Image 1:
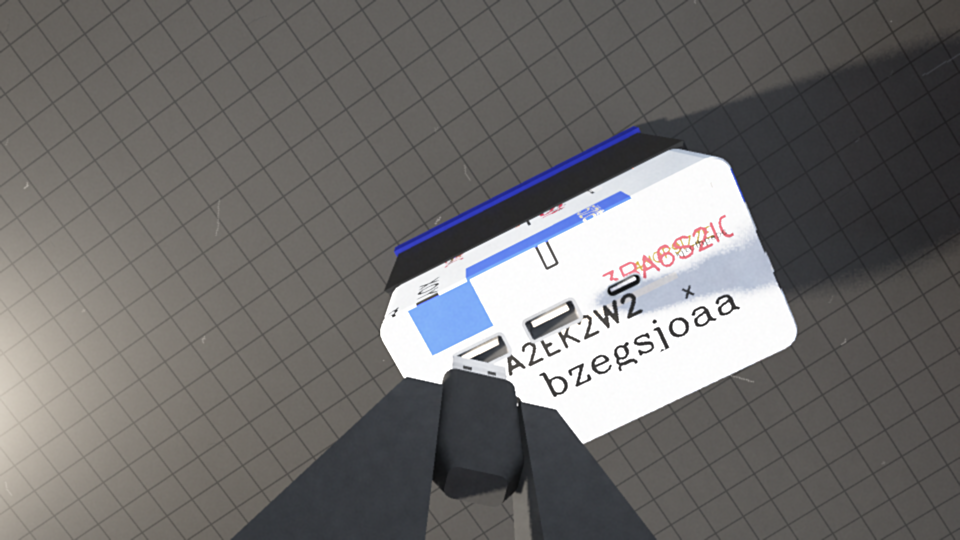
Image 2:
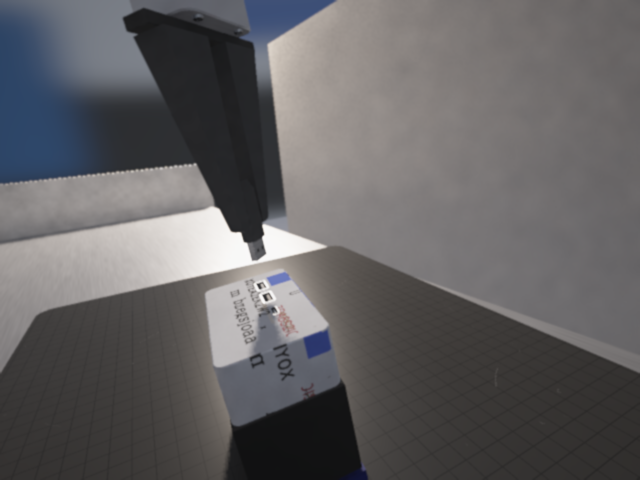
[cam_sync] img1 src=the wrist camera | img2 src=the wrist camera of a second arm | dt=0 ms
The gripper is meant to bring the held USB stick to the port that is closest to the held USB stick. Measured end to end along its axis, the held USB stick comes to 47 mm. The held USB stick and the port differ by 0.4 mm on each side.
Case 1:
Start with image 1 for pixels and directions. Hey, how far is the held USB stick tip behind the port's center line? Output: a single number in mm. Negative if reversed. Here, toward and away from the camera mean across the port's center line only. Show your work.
Image 1: leading end at (477, 369), port at (481, 354)
Image 2: leading end at (259, 258), port at (261, 285)
Let g be the gap along the axis, d the offset away from image 1's camera, and s the offset to the right in image 1
s ≈ -1.4 mm
In image 1 it looks 3.2 mm out along the axis: 0.35 g + 0.94 d + 0.01 s = 3.2
In image 2 it looks 16.2 mm out along the axis: 0.93 g + 0.11 d - 0.35 s = 16.2
Solving: g = 17.2 mm, d = -3.0 mm
So: -3.0
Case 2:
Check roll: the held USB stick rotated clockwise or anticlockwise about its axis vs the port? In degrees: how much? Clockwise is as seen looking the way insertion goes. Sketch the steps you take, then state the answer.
Across its leading end, its midline runs from (450, 364) to (503, 375)
Matched to the port, that would run from (453, 381) to (501, 358)
So it's rolled about 40° clockwise
So: 40° clockwise
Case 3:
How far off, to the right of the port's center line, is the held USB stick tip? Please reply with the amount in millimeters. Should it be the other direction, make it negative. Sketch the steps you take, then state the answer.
Leading end at (477, 369), port at (481, 354)
Gap along the axis ≈ 17.3 mm
Pushed straight in, it lands at (475, 343)
Its miss has a component of 5.5 px to the left
Scale that way ≈ 4.08 px/mm
Offset = 5.5 / 4.08 = 1.3 mm
So: -1.3
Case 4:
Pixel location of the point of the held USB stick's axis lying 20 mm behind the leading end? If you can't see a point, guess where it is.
(476, 409)
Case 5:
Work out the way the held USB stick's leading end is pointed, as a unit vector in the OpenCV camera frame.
[0.00, -0.25, 0.97]
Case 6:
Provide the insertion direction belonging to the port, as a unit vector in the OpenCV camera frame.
[-0.03, -0.23, 0.97]
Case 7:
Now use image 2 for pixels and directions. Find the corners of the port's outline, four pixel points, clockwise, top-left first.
(255, 283), (263, 281), (267, 287), (258, 290)
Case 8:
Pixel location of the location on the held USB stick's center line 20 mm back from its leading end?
(251, 226)
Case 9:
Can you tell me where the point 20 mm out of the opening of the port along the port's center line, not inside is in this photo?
(253, 255)
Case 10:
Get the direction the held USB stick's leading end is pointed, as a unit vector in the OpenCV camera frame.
[0.20, 0.95, 0.26]
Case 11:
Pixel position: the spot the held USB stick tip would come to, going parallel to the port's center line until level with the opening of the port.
(266, 283)
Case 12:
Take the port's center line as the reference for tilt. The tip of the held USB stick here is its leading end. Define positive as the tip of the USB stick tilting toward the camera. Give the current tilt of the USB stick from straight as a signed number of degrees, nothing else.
2
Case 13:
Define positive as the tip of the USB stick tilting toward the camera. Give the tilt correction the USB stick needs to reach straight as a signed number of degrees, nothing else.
-2
